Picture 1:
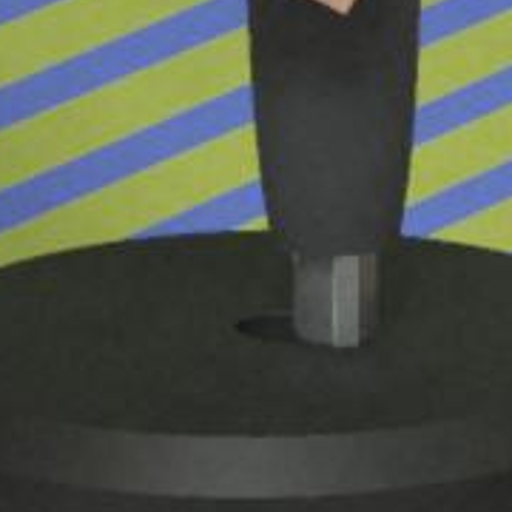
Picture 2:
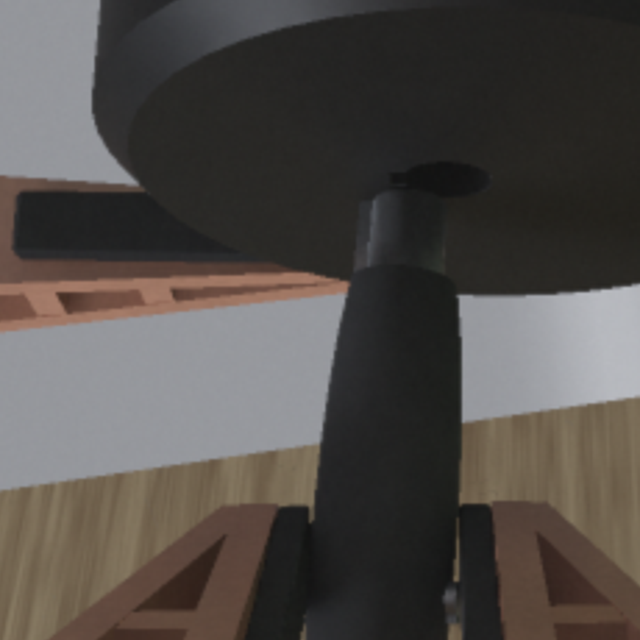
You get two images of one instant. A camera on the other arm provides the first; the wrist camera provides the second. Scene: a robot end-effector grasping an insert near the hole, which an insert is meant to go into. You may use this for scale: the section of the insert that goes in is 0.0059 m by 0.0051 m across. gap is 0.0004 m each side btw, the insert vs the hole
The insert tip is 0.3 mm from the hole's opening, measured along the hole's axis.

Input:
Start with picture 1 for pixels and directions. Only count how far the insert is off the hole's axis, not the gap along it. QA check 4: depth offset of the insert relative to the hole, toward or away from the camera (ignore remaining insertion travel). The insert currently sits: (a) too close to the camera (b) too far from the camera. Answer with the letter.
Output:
a
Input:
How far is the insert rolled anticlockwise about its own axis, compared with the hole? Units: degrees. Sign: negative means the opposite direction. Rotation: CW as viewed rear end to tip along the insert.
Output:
11
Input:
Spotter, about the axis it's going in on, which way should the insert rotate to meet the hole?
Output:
Clockwise
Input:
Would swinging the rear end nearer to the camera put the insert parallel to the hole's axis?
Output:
no
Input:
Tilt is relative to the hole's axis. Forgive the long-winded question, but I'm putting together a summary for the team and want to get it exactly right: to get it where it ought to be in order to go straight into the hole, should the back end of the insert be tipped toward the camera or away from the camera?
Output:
Away
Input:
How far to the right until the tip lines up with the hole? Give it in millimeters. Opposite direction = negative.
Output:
-3
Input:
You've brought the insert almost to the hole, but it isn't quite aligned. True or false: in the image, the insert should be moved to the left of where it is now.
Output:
True
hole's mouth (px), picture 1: [281, 325]
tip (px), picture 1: [335, 332]
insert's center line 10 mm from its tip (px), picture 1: [335, 174]
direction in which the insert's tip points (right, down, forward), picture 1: [-0.01, 0.95, 0.31]
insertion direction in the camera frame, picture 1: [-0.01, 0.96, 0.27]
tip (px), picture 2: [410, 203]
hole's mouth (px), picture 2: [447, 180]
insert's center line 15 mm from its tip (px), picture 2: [393, 416]
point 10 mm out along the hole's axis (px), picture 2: [443, 324]
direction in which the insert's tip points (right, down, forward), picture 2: [0.06, -0.95, 0.29]
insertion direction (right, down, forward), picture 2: [0.02, -0.96, 0.29]
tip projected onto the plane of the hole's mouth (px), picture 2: [410, 199]
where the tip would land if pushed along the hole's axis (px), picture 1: [336, 336]
